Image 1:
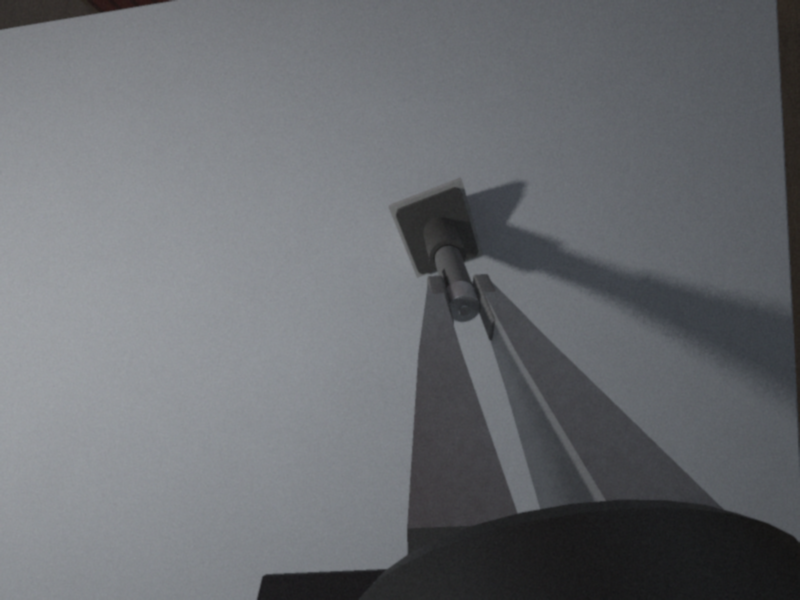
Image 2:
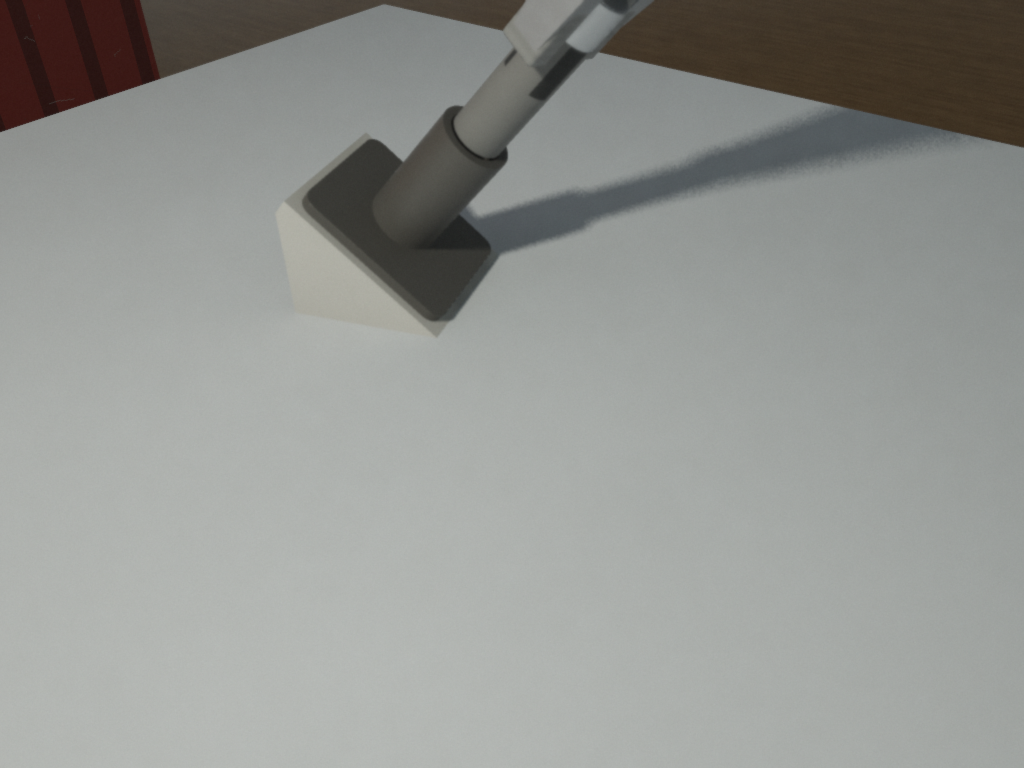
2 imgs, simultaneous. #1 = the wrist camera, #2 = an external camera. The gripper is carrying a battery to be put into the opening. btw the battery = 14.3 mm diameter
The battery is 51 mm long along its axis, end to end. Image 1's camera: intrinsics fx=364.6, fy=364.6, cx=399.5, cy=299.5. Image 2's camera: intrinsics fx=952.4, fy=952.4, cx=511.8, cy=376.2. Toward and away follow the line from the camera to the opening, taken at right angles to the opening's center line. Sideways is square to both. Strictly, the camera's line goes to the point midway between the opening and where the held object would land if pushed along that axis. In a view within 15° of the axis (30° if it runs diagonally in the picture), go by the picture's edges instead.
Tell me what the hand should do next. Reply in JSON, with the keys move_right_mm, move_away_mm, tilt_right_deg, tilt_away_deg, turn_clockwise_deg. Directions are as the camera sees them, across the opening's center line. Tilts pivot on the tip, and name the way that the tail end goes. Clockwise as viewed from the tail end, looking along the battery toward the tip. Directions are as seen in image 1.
{"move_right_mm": -0.1, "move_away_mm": 0.0, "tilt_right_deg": 0, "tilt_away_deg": 0, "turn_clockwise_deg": 0}

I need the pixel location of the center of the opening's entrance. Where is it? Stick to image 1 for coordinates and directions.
(447, 257)

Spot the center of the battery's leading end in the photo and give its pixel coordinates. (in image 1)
(447, 257)

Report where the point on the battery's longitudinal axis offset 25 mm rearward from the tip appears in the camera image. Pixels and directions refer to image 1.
(454, 280)

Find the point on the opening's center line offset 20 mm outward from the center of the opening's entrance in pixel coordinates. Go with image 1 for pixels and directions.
(453, 275)

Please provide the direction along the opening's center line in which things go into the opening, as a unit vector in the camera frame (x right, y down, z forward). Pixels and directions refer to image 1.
[-0.03, -0.54, 0.84]

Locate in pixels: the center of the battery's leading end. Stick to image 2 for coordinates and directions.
(476, 136)

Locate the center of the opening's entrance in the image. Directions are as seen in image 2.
(476, 136)

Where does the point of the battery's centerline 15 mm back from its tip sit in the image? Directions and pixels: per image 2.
(511, 96)

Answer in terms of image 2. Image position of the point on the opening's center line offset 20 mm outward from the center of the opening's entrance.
(523, 82)

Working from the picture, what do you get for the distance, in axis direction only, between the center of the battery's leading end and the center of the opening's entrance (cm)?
0.02

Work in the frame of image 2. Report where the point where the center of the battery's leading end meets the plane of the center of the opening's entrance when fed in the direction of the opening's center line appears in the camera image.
(476, 136)

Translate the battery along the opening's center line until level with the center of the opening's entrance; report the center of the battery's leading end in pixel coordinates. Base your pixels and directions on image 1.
(447, 257)
